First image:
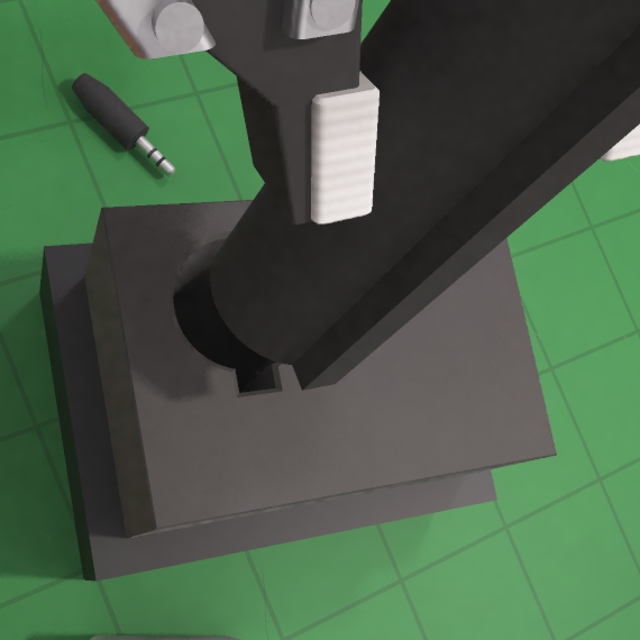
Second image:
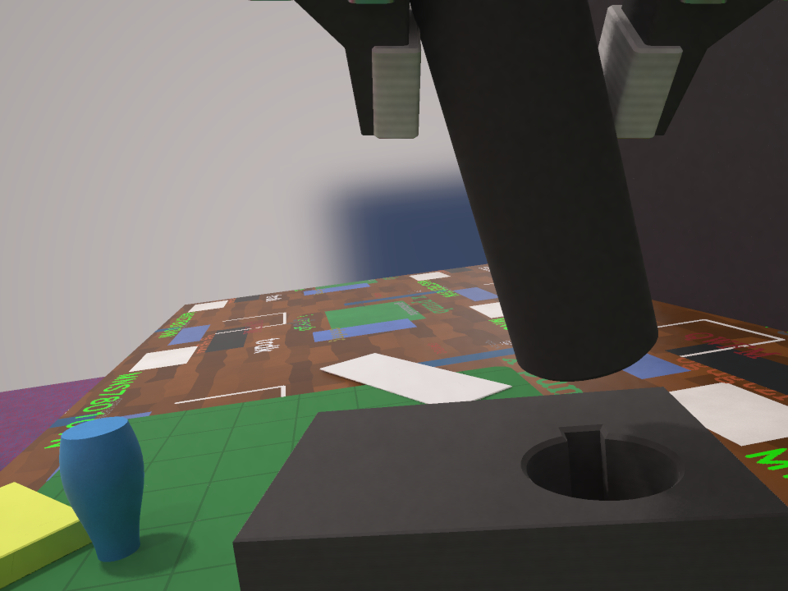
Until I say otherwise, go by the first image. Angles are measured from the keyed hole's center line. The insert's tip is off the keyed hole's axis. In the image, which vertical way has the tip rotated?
Down
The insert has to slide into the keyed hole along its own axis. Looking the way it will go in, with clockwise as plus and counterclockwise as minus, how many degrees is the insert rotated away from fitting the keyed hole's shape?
-6°
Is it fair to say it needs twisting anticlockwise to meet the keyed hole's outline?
No
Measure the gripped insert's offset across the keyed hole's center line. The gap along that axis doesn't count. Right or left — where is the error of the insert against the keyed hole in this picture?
Right
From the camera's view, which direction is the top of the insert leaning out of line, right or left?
Right
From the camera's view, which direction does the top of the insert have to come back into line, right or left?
Left
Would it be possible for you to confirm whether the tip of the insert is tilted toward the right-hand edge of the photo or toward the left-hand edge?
It is tilted toward the left-hand edge.
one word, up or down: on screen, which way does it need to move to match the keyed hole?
up
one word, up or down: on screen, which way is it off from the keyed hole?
down
